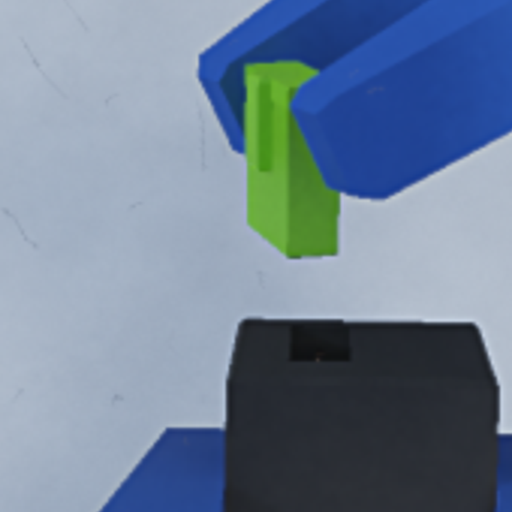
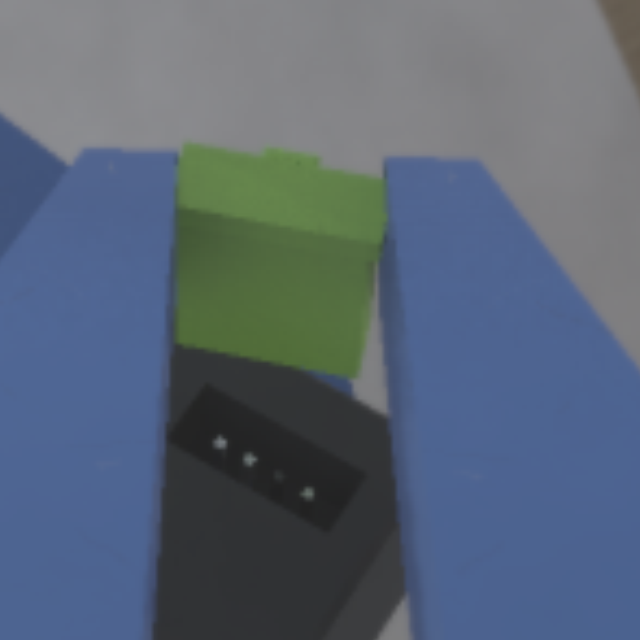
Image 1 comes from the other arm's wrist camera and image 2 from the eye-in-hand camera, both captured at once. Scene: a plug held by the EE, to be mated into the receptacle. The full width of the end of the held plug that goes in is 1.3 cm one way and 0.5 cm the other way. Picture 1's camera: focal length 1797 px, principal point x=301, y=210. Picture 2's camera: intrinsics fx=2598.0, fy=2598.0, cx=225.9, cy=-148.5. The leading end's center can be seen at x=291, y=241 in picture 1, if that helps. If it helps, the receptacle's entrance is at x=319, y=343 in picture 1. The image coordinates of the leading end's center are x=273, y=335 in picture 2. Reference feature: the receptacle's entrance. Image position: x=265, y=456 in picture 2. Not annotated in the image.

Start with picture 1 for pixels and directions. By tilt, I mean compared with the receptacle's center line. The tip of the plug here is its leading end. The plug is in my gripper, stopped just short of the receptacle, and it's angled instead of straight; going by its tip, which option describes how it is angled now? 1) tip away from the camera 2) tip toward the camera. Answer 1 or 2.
1
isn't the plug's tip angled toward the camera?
no
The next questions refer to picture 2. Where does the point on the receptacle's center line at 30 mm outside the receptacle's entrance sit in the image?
x=301, y=207
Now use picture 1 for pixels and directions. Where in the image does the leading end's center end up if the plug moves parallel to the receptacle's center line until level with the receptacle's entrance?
x=289, y=347
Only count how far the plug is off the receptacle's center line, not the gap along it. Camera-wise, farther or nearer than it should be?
Nearer
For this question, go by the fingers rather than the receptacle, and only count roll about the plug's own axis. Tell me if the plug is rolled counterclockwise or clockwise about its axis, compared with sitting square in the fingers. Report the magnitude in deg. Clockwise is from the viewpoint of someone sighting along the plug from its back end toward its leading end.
clockwise, 11.5 deg
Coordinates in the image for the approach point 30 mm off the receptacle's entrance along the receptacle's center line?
x=325, y=31
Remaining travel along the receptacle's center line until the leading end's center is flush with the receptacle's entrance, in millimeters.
10 mm
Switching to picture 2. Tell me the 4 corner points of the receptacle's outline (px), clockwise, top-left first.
x=206, y=382, x=368, y=474, x=328, y=533, x=164, y=439
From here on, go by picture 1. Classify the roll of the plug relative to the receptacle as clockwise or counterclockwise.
counterclockwise
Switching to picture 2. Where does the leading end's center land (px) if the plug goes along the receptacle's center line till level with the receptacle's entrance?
x=262, y=415
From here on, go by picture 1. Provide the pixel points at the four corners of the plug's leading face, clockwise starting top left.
x=246, y=227, x=295, y=223, x=338, y=256, x=286, y=260
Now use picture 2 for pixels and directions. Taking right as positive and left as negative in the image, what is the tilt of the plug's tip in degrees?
3.0°
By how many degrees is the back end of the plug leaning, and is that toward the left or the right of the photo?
3.0°, toward the left.
